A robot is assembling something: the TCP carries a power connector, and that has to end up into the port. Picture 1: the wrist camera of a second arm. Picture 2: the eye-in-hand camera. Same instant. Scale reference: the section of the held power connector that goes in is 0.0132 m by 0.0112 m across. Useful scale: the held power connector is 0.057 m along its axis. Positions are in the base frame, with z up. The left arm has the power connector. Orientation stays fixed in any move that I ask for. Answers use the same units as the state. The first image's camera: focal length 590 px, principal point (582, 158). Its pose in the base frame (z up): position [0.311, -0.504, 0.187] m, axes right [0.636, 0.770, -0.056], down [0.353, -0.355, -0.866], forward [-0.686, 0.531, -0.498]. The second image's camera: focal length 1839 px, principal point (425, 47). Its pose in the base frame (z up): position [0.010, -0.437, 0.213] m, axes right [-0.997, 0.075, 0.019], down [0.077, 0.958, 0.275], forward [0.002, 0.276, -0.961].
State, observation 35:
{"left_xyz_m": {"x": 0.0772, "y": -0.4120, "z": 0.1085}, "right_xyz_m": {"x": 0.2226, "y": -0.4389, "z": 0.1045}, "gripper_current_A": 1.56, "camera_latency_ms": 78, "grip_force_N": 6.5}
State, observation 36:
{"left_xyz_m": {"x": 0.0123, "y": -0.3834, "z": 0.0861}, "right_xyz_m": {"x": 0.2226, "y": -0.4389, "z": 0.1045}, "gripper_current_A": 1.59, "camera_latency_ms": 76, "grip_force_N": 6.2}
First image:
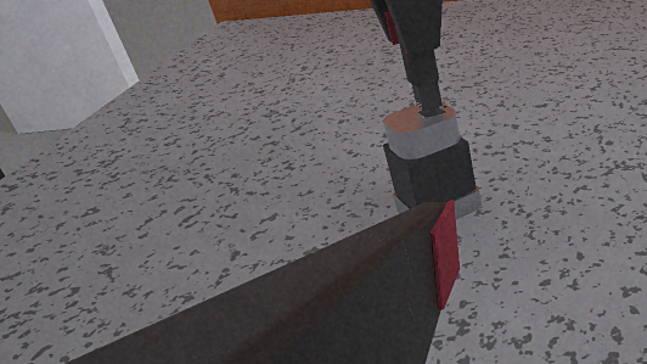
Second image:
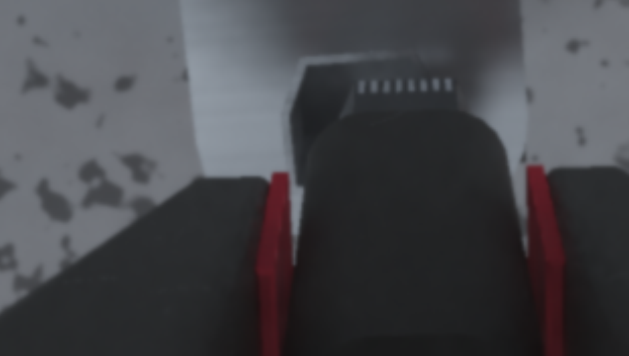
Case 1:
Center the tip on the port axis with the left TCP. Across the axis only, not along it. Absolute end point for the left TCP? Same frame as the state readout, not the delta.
{"x": 0.0162, "y": -0.3843, "z": 0.0861}
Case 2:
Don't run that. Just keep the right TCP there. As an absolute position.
{"x": 0.2226, "y": -0.4389, "z": 0.1045}
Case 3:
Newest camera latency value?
76 ms
